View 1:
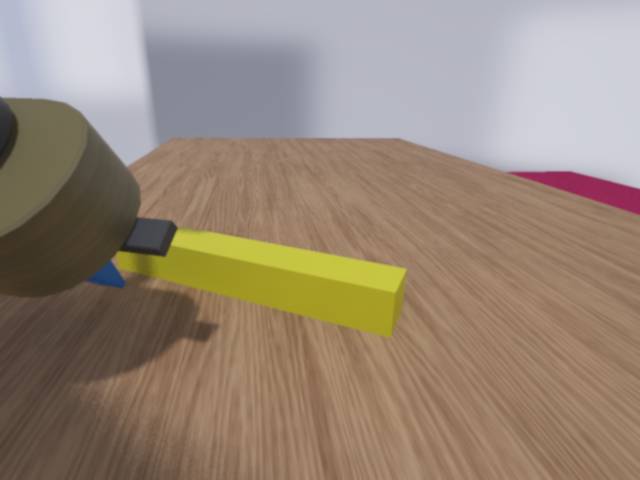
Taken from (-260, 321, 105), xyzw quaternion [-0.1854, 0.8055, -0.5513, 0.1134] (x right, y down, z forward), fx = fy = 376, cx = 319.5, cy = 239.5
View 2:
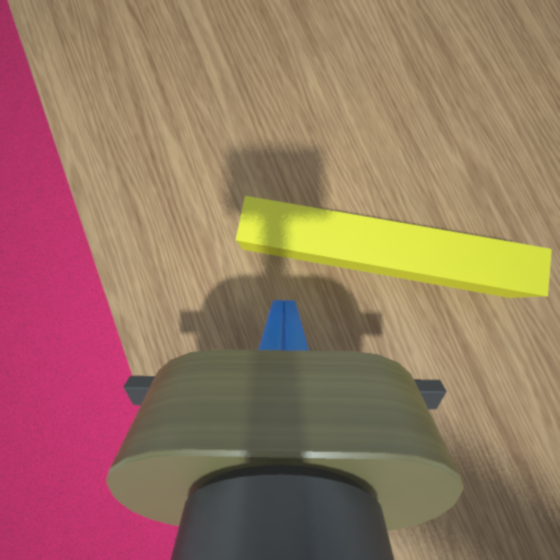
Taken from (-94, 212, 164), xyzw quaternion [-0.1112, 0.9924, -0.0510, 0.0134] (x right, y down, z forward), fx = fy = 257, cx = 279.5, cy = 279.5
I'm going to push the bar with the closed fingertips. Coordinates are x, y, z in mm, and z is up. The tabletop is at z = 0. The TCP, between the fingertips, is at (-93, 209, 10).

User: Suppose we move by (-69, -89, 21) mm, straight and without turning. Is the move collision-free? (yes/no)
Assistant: no

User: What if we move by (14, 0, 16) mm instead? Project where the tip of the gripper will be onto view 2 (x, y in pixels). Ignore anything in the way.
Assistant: (258, 296)
